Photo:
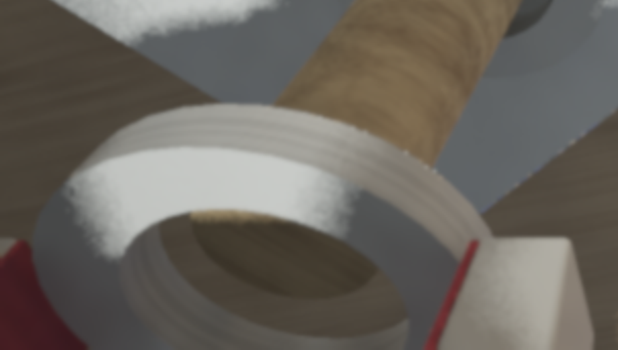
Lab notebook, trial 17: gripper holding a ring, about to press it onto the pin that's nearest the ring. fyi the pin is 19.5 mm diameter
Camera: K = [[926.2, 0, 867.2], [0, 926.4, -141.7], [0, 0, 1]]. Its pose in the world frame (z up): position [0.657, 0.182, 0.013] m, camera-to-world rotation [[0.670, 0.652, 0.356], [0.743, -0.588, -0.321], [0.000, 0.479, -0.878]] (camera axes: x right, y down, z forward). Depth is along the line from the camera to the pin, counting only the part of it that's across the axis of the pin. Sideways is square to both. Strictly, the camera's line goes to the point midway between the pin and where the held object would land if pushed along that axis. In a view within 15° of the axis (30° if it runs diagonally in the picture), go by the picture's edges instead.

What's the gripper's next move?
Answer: It's lined up and straight, so push it straight on.

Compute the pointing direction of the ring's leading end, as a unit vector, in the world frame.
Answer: [0.00, 0.00, -1.00]

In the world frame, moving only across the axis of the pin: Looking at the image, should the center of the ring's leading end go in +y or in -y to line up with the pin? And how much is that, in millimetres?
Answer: -y, 0.3 mm

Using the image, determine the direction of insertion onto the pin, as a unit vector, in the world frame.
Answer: [0.00, 0.00, -1.00]

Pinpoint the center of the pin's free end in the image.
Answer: [287, 240]

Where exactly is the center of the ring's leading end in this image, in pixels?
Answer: [297, 255]

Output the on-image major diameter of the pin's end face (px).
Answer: 195 px

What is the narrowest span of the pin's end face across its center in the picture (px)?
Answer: 115 px

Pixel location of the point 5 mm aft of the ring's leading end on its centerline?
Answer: [271, 297]

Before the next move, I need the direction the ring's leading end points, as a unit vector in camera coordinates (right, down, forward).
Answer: [0.00, -0.48, 0.88]

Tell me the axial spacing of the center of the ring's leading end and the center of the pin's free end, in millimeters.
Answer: 1.1 mm

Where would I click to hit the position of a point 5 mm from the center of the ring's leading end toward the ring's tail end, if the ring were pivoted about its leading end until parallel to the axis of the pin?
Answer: [271, 297]

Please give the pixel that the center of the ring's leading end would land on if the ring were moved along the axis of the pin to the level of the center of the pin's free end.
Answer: [303, 247]

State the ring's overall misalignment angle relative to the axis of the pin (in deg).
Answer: 0.0 degrees
